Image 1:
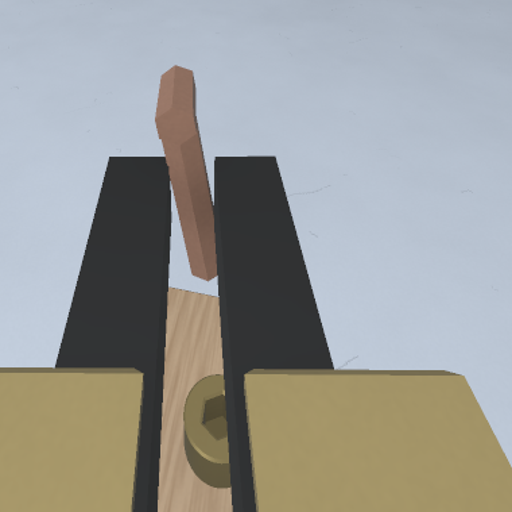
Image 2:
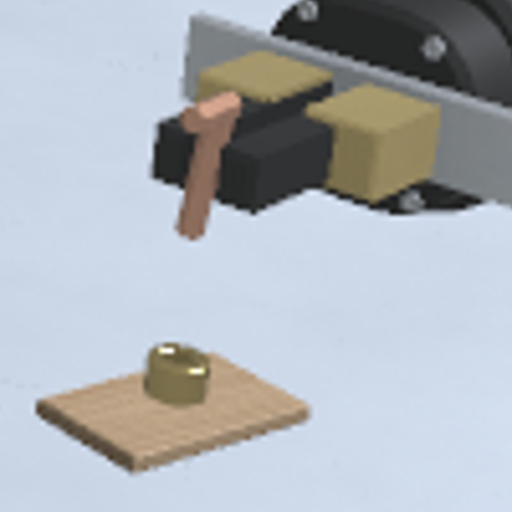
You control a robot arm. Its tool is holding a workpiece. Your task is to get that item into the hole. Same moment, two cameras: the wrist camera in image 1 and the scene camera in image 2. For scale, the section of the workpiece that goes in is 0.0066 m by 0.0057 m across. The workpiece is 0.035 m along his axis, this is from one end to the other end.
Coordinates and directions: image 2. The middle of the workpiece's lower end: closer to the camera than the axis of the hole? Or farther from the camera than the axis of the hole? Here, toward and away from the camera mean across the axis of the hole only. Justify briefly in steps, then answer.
Image 2: tip at [189, 233], hole at [179, 356]
Image 1: tip at [207, 266], hole at [220, 414]
Let g be the gap along the axis, d the offset away from image 2's camera, and s the offset to the right in image 2
s ≈ -1.2 mm
In image 2 it looks 26.8 mm out along the axis: 0.91 g + 0.41 d = 26.8
In image 1 it looks 19.5 mm out along the axis: 0.44 g - 0.71 d - 0.54 s = 19.5
Solving: g = 32.4 mm, d = -6.5 mm
Answer: Closer
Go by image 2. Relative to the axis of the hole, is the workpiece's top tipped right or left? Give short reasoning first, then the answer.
Tip at [189, 233]
30 mm back along its center line: [220, 114]
If it were straight, that would be at [204, 105]
The difference has a component of 16.3 px right
At about 4.65 px/mm, that's 16.3 / 4.65 = 3.5 mm
Its top leans asin(3.5 / 30) = 7° that way, so its tip points left
Answer: Right
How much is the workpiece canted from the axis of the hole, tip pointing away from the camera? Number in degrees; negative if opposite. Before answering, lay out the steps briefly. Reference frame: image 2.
If it were straight, the workpiece would be seen about 69° from end-on
It's seen about 62° from end-on
Its top leans 69 - 62 = 7° closer to the camera, so its tip points farther from the camera
Answer: 7
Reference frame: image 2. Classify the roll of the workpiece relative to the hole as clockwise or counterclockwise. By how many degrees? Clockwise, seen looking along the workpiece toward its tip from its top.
12° counterclockwise
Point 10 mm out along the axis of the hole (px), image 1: [221, 382]
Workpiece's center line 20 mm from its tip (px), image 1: [189, 176]
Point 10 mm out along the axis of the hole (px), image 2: [184, 315]
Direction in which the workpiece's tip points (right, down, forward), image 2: [-0.18, 0.91, 0.38]
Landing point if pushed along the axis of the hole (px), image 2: [172, 367]
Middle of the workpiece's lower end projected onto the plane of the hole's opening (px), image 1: [206, 378]
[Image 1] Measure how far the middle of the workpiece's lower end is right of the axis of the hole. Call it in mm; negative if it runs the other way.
-2.8
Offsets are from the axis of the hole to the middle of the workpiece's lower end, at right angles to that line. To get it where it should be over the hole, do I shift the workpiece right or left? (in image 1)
right
